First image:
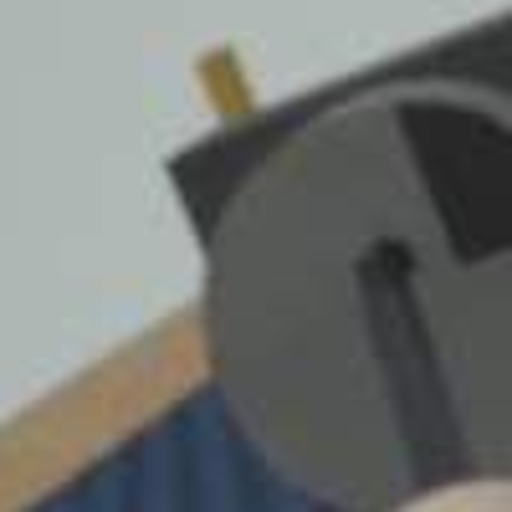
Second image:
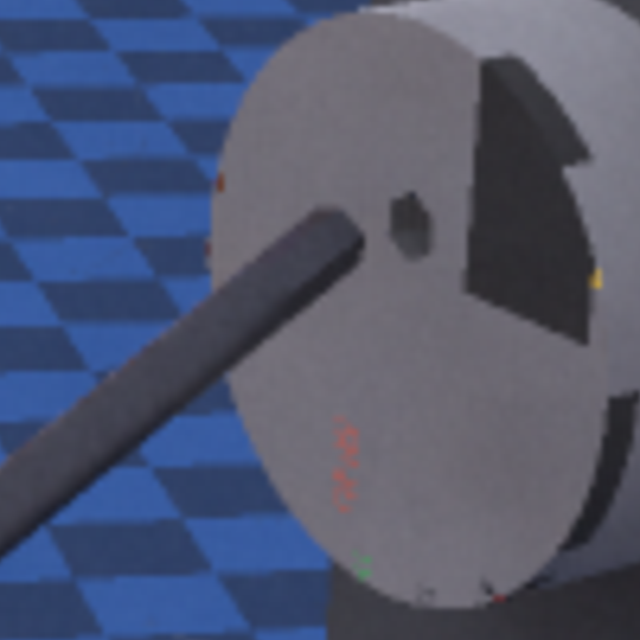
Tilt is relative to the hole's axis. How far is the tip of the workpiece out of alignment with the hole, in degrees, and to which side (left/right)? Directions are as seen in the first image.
17.1 degrees, left

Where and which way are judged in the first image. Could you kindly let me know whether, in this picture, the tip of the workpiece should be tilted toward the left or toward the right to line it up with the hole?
The tip should be tilted toward the right.

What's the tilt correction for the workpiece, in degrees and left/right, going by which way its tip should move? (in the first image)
17.1° right

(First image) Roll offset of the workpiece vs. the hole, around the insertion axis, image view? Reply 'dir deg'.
cw 13.1

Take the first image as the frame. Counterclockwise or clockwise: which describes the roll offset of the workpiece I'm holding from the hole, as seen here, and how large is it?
Clockwise, 13.1°.

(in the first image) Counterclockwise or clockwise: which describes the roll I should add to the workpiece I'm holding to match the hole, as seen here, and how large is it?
Counterclockwise, 13.1°.

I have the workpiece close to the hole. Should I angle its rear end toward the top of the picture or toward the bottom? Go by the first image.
Top

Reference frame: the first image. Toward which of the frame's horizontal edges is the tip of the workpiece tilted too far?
Toward the top edge

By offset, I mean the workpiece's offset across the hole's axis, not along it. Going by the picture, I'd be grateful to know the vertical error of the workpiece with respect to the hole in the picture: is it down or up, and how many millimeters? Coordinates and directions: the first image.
Up, 1 mm

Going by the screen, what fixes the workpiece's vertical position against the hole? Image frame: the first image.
Bring it lower

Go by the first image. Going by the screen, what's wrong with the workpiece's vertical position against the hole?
It's high
